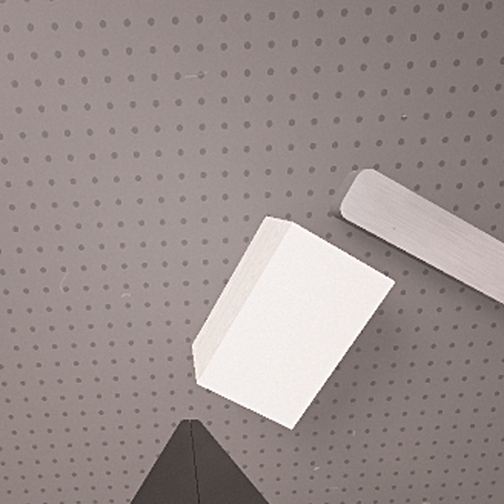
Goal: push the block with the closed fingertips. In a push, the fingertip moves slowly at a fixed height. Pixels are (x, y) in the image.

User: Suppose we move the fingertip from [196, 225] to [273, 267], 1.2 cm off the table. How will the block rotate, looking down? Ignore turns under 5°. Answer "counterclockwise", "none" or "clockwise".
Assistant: clockwise
